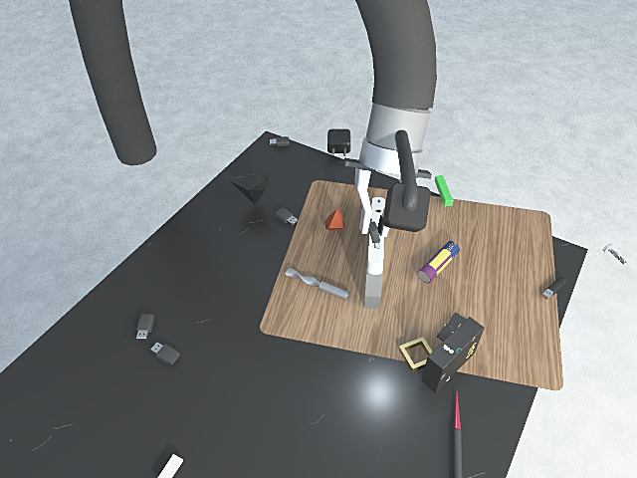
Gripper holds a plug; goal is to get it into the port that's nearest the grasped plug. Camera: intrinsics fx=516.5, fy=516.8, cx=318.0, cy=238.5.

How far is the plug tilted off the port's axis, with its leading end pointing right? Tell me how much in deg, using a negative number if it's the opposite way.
12

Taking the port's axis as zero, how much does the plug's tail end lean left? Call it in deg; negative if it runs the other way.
12

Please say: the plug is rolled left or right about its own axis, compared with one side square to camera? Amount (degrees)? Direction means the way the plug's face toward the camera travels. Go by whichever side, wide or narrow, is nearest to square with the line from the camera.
Unclear from this view: somewhere between 7° left and 38° right. A closer look or another angle would help.

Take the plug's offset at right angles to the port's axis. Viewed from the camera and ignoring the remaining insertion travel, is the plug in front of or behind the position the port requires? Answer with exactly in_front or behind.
in_front

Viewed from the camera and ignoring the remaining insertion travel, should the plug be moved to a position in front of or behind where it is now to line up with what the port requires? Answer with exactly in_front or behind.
behind

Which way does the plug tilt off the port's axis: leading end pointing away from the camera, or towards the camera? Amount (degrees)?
away, 18°

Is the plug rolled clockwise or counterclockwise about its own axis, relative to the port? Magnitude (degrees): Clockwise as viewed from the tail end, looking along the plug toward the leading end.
Can't tell exactly from this view: probably between 21° clockwise and 24° counterclockwise. I'd look again from closer, or from another side.

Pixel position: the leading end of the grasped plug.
x=377, y=244

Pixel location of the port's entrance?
x=376, y=245

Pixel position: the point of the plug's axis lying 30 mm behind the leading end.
x=373, y=228

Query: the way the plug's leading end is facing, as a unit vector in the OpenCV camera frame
[0.25, 0.64, 0.73]

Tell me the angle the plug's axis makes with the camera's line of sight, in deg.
41°

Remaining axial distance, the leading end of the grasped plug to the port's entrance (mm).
8.6 mm

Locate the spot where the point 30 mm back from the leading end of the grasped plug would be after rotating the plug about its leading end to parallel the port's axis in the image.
x=378, y=223

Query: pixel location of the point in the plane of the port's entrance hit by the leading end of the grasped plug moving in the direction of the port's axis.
x=376, y=250
